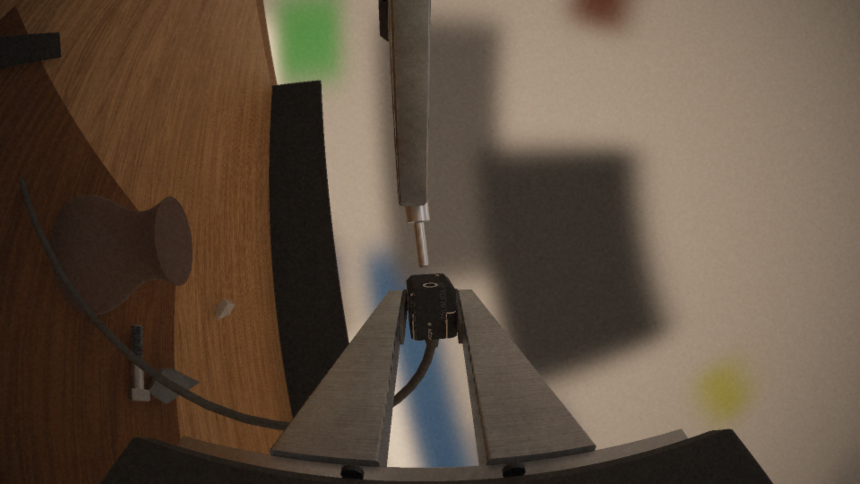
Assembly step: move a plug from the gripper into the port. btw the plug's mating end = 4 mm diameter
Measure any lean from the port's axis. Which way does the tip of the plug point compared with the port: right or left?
Right
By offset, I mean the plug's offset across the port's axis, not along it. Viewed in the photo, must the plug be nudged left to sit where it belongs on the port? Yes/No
No
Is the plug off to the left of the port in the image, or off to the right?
It's off to the left.
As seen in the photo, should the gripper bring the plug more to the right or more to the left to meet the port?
It should bring it more to the right.
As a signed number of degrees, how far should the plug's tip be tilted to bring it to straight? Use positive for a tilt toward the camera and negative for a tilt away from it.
-10°
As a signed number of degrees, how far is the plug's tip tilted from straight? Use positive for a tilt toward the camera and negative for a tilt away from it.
+10°
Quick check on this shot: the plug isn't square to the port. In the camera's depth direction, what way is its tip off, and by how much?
Toward the camera, 10°
